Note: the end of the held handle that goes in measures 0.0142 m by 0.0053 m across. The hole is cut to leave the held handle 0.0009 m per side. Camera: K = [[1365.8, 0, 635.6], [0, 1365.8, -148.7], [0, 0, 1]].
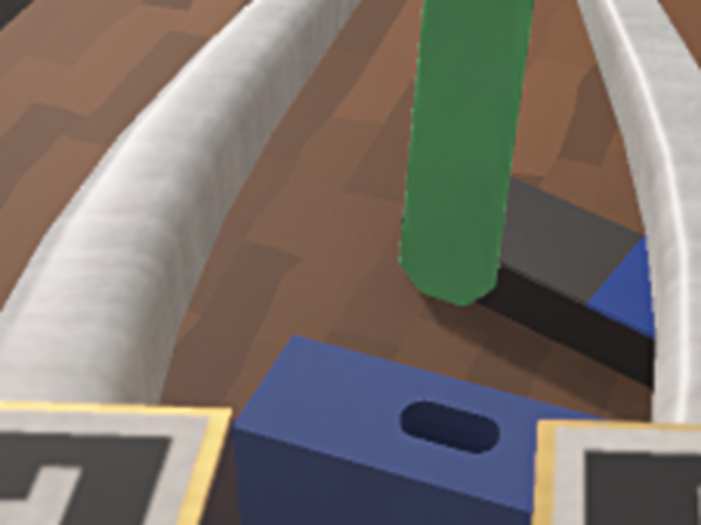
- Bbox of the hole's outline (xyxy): [399, 400, 500, 453]
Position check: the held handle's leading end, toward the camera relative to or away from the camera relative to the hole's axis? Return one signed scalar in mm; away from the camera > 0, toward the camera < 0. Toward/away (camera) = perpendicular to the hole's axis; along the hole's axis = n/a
-2.5
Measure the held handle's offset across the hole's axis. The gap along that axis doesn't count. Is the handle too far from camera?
No
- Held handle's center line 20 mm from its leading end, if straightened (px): (446, 178)
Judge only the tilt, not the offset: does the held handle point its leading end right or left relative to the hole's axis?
Left
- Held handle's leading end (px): (444, 291)
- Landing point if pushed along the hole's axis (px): (443, 440)
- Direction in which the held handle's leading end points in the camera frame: [-0.15, 0.88, 0.45]
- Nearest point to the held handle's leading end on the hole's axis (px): (452, 278)
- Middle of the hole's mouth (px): (449, 426)
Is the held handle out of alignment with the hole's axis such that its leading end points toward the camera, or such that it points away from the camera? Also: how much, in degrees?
1° away
